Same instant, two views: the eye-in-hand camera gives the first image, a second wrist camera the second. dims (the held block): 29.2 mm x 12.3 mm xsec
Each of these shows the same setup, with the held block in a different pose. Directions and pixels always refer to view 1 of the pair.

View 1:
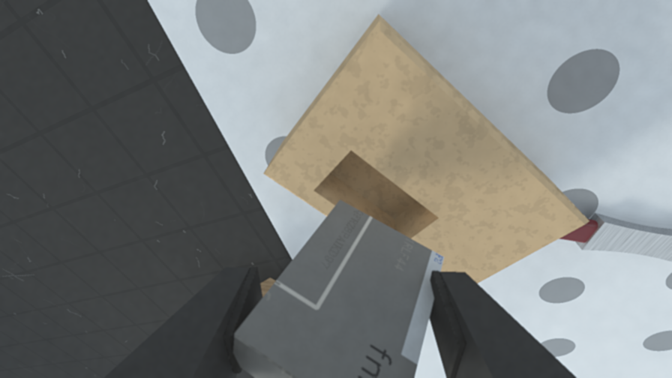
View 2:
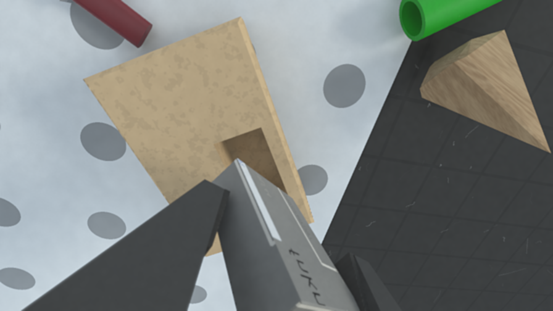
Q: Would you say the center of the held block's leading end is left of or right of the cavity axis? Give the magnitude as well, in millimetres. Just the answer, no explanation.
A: 1 mm right

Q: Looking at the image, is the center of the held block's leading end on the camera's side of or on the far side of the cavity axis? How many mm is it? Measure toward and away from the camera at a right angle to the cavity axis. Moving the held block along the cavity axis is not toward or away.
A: 2 mm to the far side
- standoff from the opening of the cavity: 14 mm

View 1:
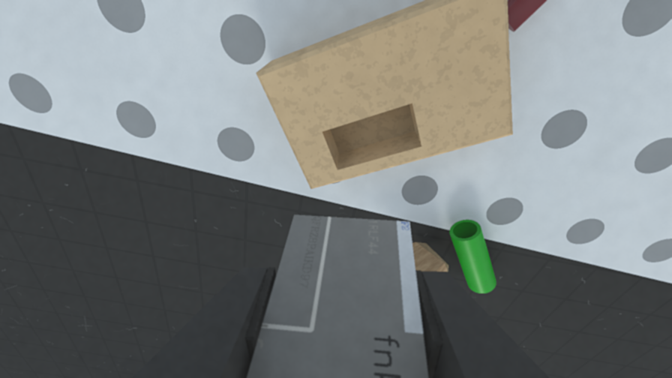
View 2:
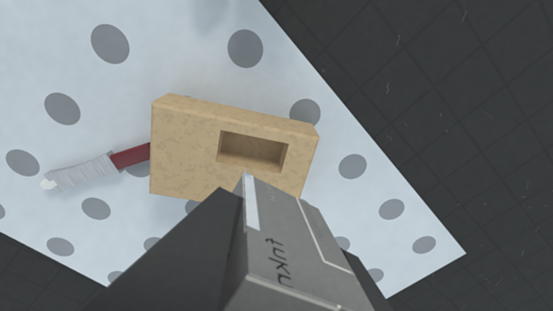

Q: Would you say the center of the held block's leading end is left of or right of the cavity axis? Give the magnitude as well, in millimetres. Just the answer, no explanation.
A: 8 mm left

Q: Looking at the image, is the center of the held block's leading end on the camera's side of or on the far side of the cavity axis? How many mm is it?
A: 6 mm to the far side
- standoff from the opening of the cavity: 47 mm

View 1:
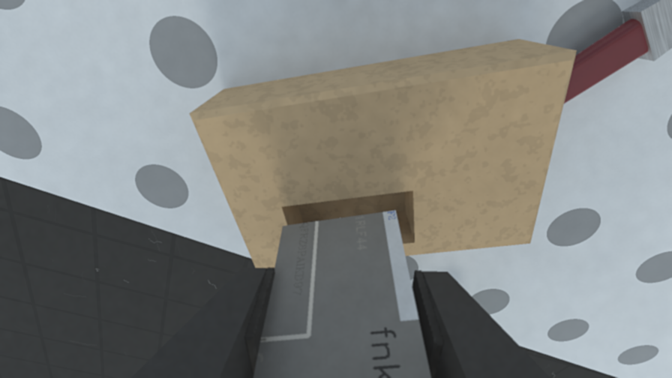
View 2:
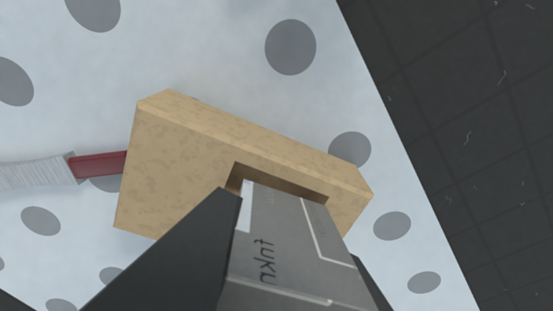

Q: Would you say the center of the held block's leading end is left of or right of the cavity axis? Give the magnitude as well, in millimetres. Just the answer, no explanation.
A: 2 mm left

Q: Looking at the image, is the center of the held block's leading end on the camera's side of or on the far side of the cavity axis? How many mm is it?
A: 0 mm
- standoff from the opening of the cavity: 3 mm
